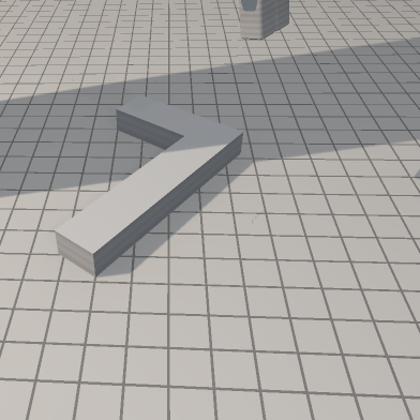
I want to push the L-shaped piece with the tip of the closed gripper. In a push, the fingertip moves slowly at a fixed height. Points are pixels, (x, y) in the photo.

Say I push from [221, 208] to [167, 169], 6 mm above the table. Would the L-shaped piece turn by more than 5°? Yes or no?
No
